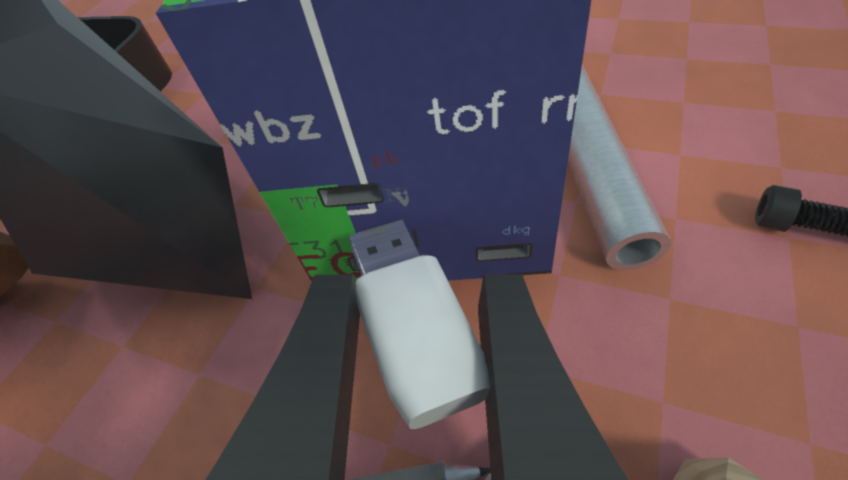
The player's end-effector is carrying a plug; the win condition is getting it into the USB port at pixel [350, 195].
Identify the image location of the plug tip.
x=376, y=232
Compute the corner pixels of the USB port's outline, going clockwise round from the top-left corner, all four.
x=319, y=190, x=377, y=184, x=381, y=200, x=325, y=205
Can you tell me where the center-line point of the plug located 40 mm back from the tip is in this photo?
x=450, y=407
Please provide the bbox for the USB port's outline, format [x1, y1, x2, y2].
[319, 184, 381, 205]
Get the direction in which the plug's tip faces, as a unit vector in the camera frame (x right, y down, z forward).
[-0.37, -0.74, 0.56]
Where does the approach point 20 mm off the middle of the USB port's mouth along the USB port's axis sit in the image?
x=340, y=275
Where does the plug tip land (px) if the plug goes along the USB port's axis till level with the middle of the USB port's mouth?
x=377, y=219
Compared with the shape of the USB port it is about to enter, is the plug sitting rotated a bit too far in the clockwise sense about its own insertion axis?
Yes
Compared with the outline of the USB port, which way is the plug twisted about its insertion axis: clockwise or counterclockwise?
It's twisted clockwise.
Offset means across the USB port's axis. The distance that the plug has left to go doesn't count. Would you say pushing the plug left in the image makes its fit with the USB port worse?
No
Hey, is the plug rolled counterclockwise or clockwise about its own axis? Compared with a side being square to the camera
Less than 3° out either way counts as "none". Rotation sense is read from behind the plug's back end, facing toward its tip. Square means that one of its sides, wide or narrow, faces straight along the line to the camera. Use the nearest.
clockwise
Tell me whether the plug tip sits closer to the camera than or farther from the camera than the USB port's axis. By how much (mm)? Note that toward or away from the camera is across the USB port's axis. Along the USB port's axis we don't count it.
farther, 7 mm
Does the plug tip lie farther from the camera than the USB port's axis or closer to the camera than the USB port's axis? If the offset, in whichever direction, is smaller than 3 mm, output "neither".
farther
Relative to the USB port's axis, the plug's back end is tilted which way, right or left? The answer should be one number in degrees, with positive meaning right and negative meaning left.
21
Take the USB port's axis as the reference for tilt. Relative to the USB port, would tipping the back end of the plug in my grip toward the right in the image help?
No
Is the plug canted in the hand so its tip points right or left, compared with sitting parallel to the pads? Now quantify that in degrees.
left, 22°
